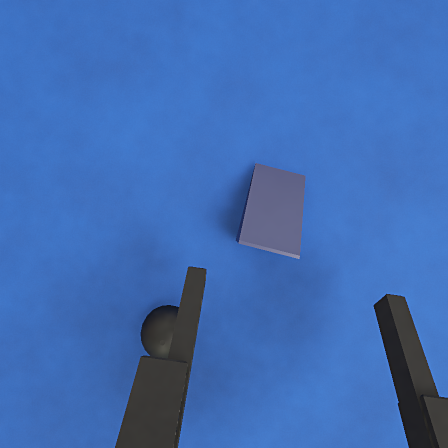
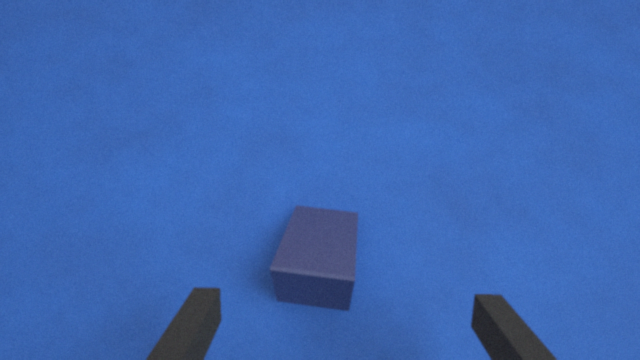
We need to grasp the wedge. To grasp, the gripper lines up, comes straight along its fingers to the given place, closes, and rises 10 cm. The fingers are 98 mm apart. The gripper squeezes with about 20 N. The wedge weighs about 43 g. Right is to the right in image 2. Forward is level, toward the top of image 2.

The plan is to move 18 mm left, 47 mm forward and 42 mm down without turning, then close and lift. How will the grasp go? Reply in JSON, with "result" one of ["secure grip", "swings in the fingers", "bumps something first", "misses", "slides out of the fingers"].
{"result": "secure grip"}
